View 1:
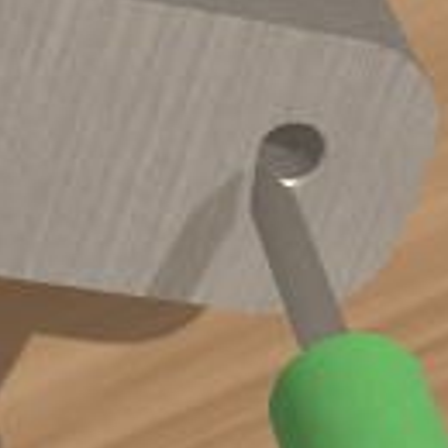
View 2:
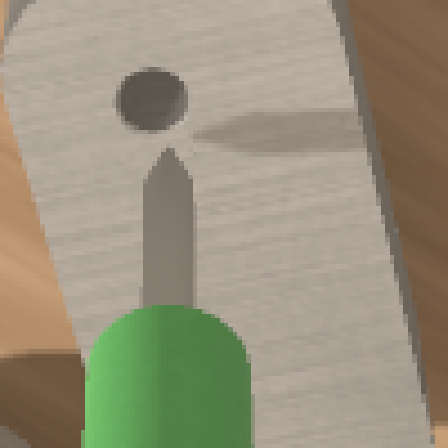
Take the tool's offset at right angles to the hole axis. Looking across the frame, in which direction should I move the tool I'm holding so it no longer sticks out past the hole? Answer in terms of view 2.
To the left.
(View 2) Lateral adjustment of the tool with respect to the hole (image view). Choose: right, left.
Left
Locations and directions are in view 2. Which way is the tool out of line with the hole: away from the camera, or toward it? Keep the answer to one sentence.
It is out of line away from the camera.
